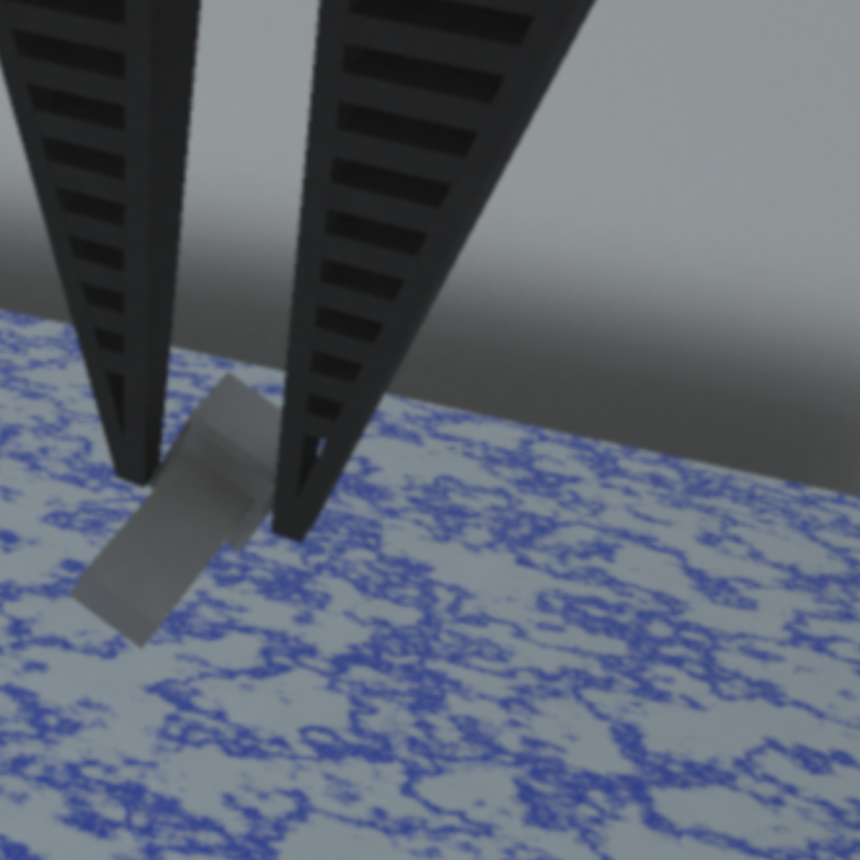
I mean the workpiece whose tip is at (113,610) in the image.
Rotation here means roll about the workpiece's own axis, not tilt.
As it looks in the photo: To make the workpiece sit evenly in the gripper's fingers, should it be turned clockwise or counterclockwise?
counterclockwise

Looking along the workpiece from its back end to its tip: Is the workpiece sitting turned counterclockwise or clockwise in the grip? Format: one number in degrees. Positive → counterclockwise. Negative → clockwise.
22.3

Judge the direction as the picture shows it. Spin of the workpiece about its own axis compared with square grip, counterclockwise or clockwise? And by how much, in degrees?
clockwise, 22.3 deg
